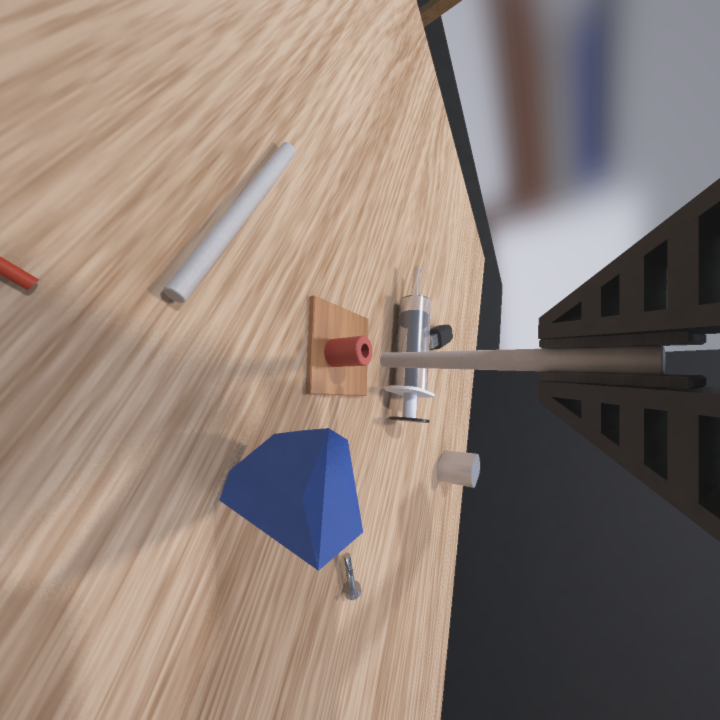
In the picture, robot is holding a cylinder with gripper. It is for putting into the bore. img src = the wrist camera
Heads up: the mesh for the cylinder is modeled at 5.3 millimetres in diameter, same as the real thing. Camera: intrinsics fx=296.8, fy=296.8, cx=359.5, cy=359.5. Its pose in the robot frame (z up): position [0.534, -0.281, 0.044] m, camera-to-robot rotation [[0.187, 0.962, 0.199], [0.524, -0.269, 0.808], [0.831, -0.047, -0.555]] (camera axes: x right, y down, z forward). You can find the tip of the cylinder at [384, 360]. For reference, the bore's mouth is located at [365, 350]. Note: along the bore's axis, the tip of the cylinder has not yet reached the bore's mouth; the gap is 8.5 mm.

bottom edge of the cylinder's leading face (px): [384, 367]
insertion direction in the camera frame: [-0.83, 0.05, 0.55]
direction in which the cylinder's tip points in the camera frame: [-0.65, 0.00, 0.76]
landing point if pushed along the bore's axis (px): [365, 361]
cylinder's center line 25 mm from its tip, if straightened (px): [453, 356]
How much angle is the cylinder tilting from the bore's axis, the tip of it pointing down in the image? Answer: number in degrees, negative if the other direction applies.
-2
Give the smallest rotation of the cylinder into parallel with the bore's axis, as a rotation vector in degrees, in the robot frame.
[-16, 2, 0]
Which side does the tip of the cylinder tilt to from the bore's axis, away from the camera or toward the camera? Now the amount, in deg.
16° away
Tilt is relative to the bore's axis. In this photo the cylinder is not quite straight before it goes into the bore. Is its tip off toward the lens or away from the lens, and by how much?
Away from the lens, 16°
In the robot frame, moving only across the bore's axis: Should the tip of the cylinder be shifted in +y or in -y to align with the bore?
+y
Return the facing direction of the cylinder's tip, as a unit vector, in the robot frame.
[0.03, 0.28, -0.96]
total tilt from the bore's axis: 16°
